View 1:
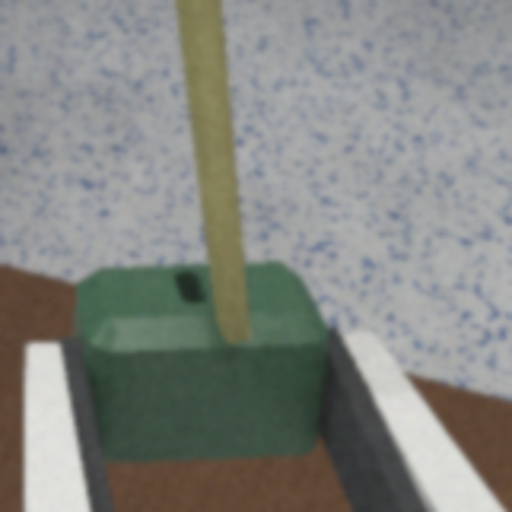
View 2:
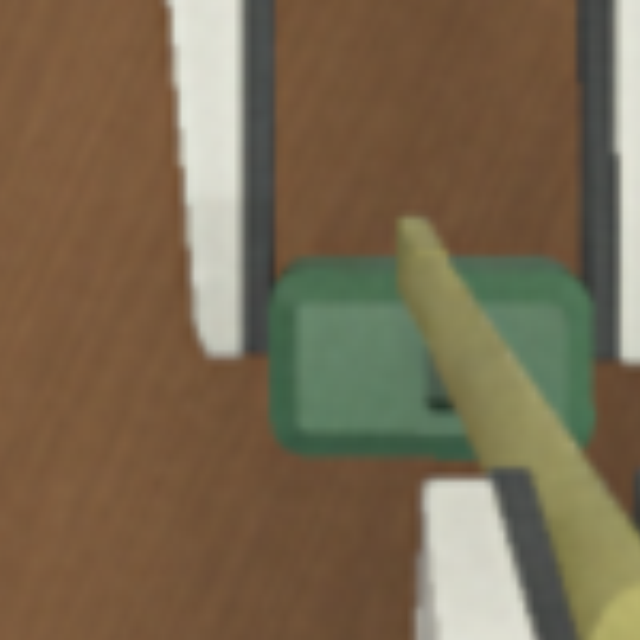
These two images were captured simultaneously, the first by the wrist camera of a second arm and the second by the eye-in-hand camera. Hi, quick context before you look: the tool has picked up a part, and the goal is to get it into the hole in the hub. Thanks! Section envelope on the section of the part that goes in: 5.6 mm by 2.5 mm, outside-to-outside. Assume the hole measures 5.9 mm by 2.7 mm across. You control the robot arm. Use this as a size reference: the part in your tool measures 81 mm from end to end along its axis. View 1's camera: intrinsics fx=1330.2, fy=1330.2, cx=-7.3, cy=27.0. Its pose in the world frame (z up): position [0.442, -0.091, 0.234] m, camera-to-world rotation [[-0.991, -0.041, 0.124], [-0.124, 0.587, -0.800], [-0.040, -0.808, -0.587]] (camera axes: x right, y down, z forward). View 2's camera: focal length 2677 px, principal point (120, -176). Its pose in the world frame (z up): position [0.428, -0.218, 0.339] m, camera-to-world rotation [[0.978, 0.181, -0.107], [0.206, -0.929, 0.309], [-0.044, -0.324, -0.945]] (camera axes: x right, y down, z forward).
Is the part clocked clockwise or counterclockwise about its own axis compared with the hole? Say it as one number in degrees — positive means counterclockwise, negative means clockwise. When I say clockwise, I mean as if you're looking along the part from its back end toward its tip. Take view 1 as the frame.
0
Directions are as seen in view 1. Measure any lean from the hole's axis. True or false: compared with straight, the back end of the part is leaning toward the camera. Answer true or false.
false
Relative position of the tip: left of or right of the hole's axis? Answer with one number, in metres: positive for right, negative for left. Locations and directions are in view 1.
0.005
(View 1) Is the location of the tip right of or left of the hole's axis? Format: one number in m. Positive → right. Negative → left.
0.005
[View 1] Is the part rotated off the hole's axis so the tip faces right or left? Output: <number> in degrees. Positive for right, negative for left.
9
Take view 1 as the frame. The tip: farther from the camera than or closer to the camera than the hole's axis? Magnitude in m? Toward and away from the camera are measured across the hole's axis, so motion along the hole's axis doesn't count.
Closer, 0.008 m
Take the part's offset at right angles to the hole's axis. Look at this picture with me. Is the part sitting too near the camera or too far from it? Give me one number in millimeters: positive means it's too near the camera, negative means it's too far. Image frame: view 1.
+8 mm
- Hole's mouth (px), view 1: (190, 287)
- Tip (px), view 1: (233, 330)
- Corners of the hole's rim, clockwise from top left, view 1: (172, 272), (197, 272), (209, 302), (182, 303)
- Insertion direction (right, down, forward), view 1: [0.01, 0.93, 0.36]
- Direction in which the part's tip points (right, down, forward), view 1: [0.14, 0.97, 0.22]
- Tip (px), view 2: (410, 253)
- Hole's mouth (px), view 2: (443, 373)
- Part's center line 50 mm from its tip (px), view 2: (527, 459)
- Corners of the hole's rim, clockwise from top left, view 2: (425, 334), (461, 335), (461, 412), (425, 412)
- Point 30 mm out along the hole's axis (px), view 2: (454, 434)
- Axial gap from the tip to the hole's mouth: 0.001 m
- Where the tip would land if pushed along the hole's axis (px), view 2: (410, 252)
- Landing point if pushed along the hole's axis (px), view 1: (233, 337)
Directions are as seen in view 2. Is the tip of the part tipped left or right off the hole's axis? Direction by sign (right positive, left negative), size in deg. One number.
-7
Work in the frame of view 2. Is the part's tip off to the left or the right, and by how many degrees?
The left, 7°
